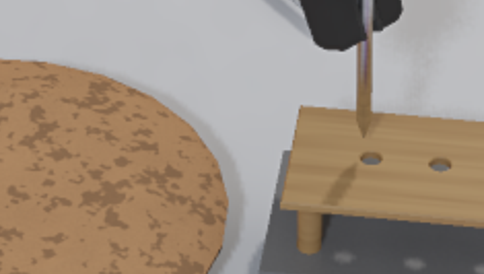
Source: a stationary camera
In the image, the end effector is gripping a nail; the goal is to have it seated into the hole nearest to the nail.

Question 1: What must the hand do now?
Tilt the nail's tail end 2 degrees further from the camera, pivoting on its tip. Move the nail 2 mm to the right and 2 mm nearer to the camera. Then push it straight in.
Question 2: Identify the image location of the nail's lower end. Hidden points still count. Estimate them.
[363, 137]
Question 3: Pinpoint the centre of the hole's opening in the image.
[371, 157]
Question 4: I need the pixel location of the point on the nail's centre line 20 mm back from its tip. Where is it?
[364, 59]
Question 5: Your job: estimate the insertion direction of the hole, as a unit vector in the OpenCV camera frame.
[-0.01, 0.81, 0.59]
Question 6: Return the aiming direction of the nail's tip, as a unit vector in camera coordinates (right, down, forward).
[0.02, 0.79, 0.62]
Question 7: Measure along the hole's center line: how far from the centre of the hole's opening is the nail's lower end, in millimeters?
4 mm
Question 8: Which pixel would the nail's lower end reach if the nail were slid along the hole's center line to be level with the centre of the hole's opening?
[363, 152]
